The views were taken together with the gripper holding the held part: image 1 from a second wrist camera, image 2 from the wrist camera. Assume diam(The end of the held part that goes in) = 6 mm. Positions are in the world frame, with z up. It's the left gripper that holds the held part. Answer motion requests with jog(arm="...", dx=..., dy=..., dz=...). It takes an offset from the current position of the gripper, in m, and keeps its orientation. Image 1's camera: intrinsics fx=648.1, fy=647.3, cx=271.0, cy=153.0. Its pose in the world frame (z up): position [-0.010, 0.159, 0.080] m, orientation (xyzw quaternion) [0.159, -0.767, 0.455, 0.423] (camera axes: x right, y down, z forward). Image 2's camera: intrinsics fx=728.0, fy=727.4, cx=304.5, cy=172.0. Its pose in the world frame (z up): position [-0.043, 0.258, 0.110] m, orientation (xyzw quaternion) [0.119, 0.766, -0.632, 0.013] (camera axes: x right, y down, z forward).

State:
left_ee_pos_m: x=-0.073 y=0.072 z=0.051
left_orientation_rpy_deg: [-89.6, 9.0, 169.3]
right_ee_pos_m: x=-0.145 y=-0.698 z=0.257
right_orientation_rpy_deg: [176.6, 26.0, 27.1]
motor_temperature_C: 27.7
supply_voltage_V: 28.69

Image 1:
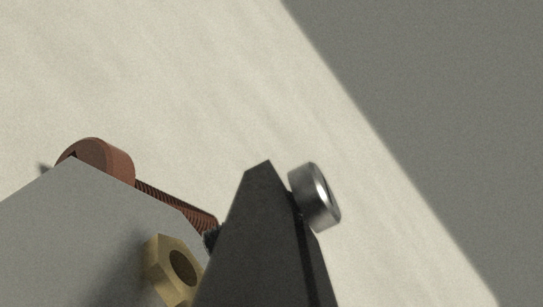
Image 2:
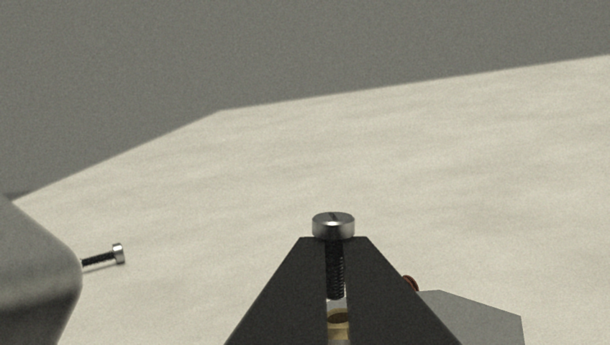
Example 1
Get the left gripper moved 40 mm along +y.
jog(arm="left", dx=0.000, dy=0.040, dz=0.000)
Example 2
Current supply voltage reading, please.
28.69 V
